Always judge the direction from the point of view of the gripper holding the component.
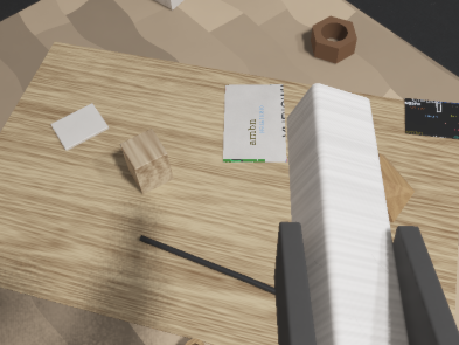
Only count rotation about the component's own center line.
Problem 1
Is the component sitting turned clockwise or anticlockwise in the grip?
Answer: clockwise
